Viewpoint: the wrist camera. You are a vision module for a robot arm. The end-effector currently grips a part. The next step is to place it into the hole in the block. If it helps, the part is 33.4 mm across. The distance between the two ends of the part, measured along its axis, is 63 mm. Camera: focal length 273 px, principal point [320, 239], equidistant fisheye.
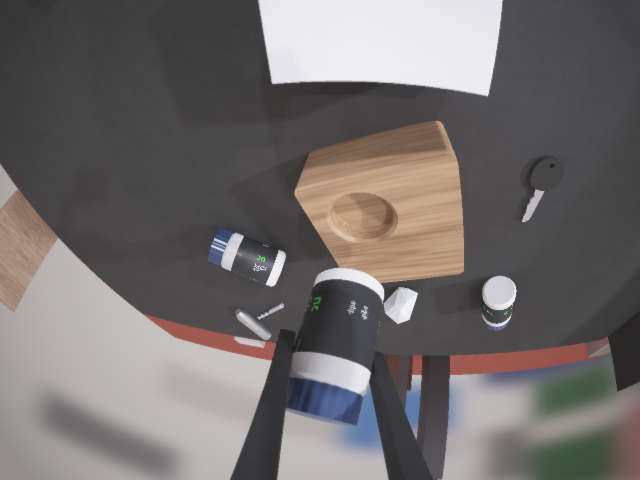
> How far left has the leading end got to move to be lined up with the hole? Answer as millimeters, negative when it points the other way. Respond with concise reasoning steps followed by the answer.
Leading end at [350, 286], hole at [361, 220]
Gap along the axis ≈ 38.3 mm
Pushed straight in, it lands at [357, 227]
Its miss has a component of 3.5 px left
Scale that way ≈ 1.8 px/mm
Offset = 3.5 / 1.8 = 1.9 mm
Answer: -1.9
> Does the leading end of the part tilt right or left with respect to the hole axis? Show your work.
Leading end at [350, 286]
50 mm back along its center line: [324, 388]
If it were straight, that would be at [333, 390]
The difference has a component of 9.5 px left
At about 2.51 px/mm, that's 9.5 / 2.51 = 3.8 mm
Its back end leans asin(3.8 / 50) = 4° that way, so its leading end points right
Answer: Right
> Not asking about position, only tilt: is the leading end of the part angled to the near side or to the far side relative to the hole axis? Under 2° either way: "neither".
neither
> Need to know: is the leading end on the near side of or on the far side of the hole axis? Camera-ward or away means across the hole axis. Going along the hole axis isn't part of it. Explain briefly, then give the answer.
Leading end at [350, 286], hole at [361, 220]
Gap along the axis ≈ 38.3 mm
Pushed straight in, it lands at [357, 227]
Its miss has a component of 7.7 px to the far side
Scale that way ≈ 1.24 px/mm
Offset = 7.7 / 1.24 = 6.2 mm
Answer: Far side
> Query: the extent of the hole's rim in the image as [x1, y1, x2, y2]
[329, 195, 394, 241]
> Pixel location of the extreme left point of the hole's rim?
[329, 216]
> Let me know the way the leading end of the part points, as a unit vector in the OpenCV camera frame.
[0.25, -0.73, 0.63]
